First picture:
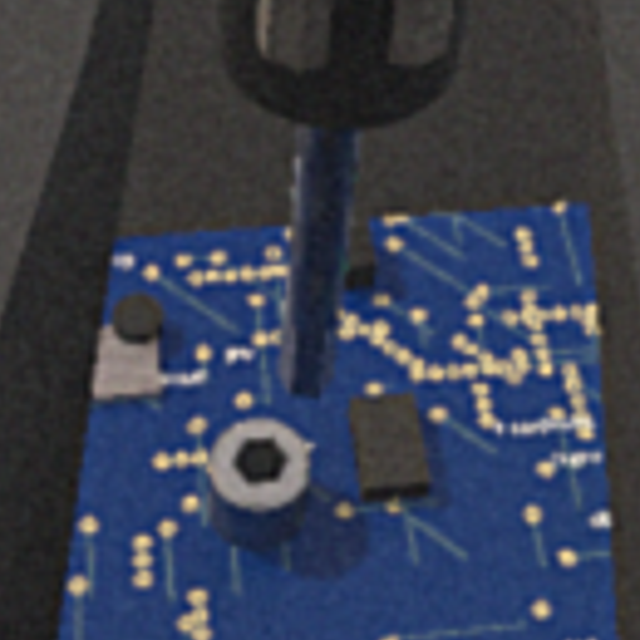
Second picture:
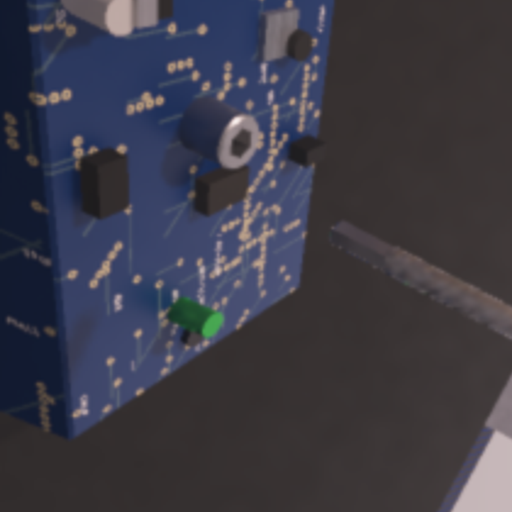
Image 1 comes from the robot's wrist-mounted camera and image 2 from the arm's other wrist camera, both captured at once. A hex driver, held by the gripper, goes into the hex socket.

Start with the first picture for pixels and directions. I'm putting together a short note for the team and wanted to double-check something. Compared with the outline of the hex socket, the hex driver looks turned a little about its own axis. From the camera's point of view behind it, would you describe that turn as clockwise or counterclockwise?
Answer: Clockwise
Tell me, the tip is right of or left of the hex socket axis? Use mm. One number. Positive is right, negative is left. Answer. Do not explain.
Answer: 4
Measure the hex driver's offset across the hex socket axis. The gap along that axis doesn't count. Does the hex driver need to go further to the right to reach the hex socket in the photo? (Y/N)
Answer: N
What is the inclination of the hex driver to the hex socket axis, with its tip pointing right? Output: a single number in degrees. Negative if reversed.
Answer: -1
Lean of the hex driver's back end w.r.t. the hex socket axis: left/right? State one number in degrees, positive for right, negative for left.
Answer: 1
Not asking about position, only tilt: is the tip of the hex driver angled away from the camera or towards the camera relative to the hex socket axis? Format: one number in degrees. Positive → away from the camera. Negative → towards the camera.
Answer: 3
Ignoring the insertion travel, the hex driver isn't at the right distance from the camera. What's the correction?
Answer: Move it farther from the camera.
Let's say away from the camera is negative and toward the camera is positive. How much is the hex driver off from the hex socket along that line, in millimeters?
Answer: +7 mm
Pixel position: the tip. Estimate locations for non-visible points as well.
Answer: [305, 377]
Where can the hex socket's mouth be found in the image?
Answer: [260, 460]
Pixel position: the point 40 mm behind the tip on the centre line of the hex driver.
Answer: [335, 73]
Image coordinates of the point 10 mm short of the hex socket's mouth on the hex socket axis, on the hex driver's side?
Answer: [264, 395]
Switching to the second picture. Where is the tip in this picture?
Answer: [337, 232]
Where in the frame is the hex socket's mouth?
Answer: [241, 143]
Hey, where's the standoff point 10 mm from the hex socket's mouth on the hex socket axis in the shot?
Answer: [296, 170]
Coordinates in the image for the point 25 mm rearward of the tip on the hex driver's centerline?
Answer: [470, 301]
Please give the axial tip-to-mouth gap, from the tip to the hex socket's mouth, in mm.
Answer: 23 mm
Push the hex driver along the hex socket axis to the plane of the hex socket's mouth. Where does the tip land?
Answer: [207, 169]
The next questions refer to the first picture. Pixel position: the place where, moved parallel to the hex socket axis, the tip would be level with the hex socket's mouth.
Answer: [293, 531]
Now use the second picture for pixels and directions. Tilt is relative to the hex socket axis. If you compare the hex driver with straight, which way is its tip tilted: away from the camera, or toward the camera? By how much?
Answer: Away from the camera, 2 degrees
